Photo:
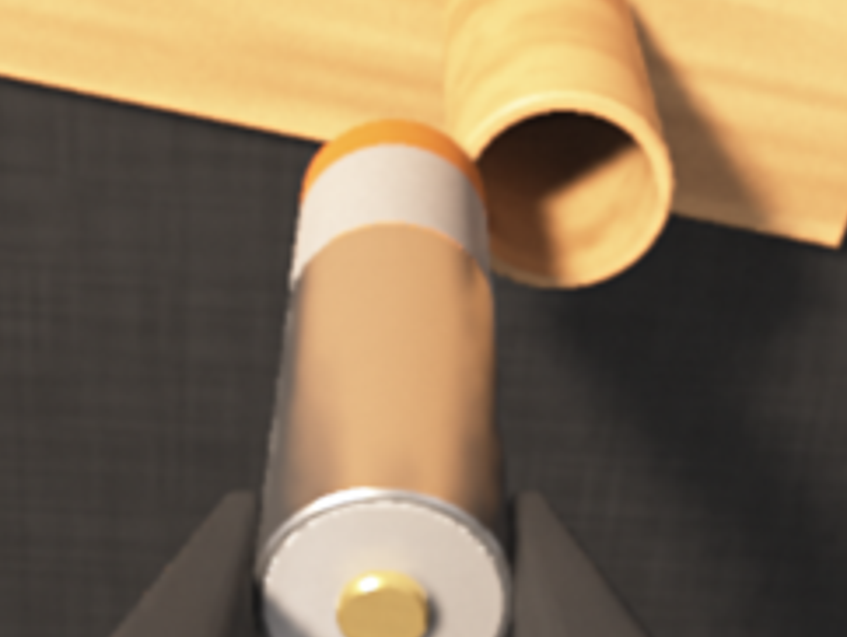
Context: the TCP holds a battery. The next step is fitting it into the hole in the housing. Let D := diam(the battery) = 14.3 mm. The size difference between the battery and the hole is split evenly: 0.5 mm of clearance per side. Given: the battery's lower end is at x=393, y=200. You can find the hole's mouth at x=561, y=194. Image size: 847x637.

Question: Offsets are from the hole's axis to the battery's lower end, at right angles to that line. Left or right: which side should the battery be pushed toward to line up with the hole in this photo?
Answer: right
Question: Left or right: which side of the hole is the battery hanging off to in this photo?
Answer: left
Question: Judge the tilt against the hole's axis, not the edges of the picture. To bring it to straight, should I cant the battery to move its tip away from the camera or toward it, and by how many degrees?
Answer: Tip toward the camera, 4°
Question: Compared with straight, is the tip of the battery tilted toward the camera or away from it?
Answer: The tip is tilted 4° away from the camera.
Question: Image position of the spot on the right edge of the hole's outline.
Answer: x=657, y=188
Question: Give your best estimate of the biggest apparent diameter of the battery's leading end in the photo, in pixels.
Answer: 181
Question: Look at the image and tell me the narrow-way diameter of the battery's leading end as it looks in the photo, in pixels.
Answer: 162
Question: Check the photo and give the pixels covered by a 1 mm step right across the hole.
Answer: 12.7
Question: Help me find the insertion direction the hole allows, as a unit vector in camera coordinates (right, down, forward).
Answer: [-0.01, -0.46, 0.89]
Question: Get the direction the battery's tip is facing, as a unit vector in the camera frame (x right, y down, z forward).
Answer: [-0.01, -0.41, 0.91]
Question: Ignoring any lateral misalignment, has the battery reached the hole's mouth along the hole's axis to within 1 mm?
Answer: Yes
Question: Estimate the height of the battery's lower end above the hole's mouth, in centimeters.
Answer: 0.05
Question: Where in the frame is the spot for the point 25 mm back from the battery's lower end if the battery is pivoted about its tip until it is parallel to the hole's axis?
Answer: x=390, y=383
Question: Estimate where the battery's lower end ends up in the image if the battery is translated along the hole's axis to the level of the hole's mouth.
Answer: x=393, y=196
